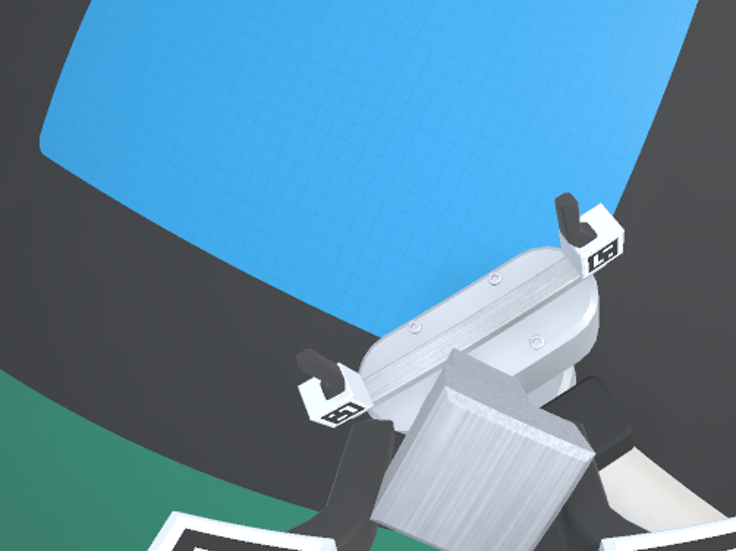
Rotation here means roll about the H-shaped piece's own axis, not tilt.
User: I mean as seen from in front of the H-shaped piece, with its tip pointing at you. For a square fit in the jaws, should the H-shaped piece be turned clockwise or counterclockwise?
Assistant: Clockwise

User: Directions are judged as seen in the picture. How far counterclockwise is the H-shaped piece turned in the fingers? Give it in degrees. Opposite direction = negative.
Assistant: -27.7
